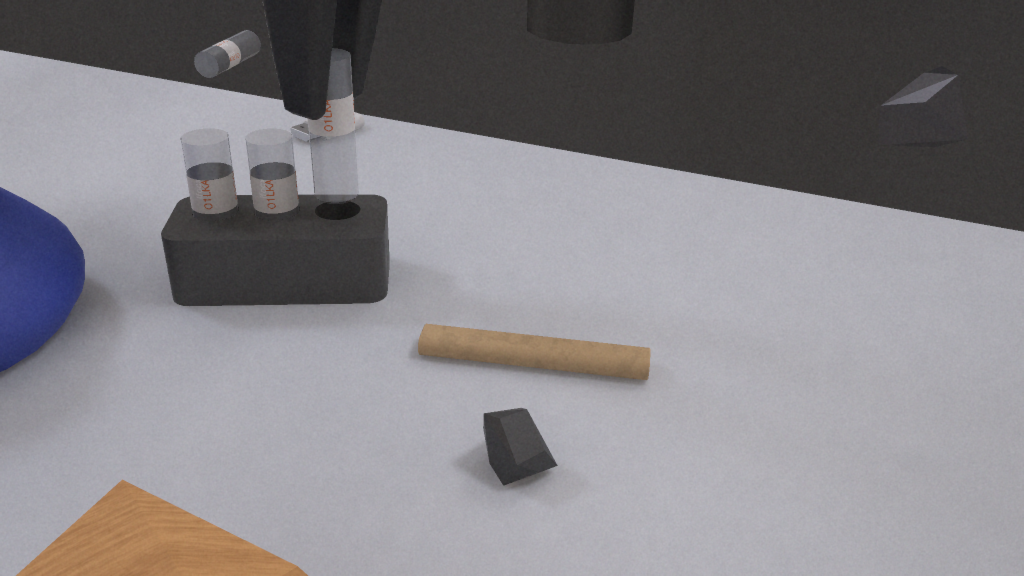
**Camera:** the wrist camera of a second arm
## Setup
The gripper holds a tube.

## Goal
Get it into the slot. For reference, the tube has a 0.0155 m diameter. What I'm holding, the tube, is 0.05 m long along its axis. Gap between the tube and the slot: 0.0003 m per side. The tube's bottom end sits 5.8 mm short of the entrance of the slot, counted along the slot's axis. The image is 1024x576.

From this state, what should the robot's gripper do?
It's lined up and straight, so guide it straight in.
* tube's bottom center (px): (336, 195)
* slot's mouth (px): (337, 209)
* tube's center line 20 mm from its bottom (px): (332, 142)
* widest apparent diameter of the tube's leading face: 40 px
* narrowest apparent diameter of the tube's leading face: 17 px
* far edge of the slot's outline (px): (336, 200)
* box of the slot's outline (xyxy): [314, 200, 360, 219]
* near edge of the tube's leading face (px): (337, 203)
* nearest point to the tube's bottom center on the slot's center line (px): (336, 195)
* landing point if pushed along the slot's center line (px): (337, 210)
